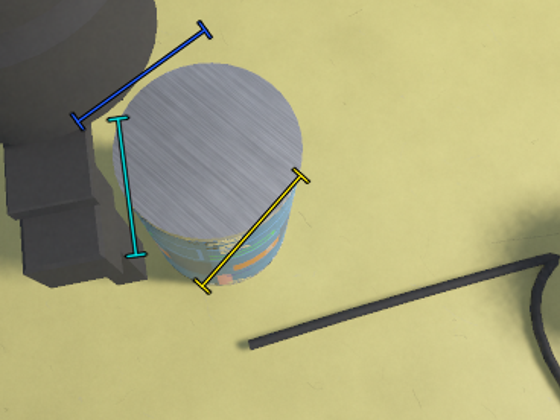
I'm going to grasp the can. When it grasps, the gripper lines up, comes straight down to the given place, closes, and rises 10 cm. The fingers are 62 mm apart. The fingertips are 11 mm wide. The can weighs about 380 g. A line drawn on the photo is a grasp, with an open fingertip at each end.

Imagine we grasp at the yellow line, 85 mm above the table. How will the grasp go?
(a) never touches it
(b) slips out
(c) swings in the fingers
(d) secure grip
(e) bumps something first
e
